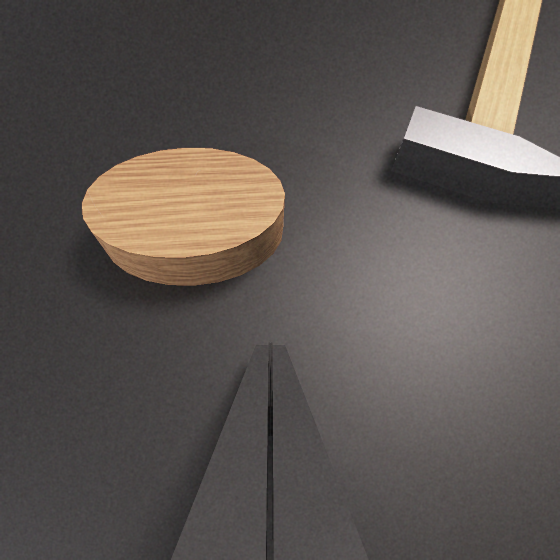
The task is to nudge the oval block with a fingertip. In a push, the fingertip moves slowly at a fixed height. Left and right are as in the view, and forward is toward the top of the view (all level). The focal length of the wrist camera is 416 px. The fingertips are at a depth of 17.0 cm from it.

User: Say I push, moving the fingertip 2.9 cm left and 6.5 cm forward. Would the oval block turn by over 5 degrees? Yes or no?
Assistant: Yes

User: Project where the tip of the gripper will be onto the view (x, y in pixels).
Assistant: (211, 221)

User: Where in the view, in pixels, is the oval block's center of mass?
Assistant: (190, 216)

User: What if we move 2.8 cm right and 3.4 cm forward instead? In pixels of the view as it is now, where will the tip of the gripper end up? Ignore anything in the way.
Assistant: (333, 282)
